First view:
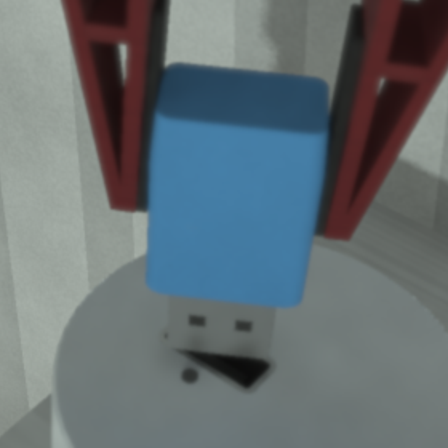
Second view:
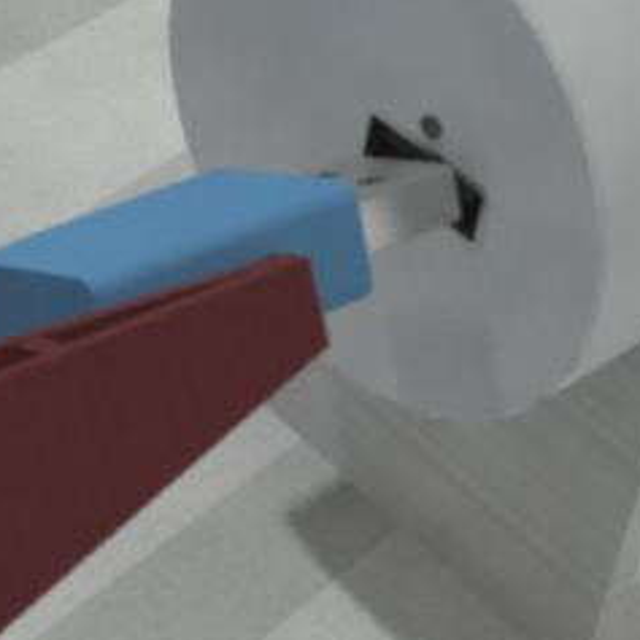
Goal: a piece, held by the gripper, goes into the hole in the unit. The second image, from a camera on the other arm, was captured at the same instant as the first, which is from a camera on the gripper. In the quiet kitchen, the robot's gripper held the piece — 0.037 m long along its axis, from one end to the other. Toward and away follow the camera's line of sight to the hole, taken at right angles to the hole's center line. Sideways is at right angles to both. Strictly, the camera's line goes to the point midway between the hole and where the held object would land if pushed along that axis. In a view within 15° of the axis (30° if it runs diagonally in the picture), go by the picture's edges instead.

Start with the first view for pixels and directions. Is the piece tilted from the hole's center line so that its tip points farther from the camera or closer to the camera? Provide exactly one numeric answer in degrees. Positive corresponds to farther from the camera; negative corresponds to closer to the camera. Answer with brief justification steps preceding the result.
If it were straight, the piece would be seen about 44° from end-on
It's seen about 38° from end-on
Its rear end leans 44 - 38 = 6° closer to the camera, so its tip points farther from the camera
Answer: 6
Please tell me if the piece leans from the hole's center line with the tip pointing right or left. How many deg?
1° right
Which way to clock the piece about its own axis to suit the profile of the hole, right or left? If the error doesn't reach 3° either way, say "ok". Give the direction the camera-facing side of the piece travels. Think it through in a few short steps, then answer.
Across its tip, its midline runs from (168, 333) to (269, 345)
Matched to the hole, that would run from (178, 313) to (260, 366)
So it's rolled about 32° right
Answer: left
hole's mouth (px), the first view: (217, 350)
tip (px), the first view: (218, 339)
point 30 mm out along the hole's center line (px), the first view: (242, 149)
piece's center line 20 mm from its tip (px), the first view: (231, 220)
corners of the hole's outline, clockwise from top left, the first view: (162, 337), (188, 313), (272, 365), (247, 390)
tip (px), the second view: (404, 186)
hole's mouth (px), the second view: (421, 177)
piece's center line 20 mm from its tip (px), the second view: (215, 258)
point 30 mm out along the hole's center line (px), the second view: (136, 323)
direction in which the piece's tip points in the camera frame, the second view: [0.81, -0.22, 0.55]
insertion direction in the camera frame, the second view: [0.79, -0.31, 0.52]
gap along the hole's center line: 1.9 mm
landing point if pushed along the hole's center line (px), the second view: (421, 177)
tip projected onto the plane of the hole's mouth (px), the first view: (217, 350)
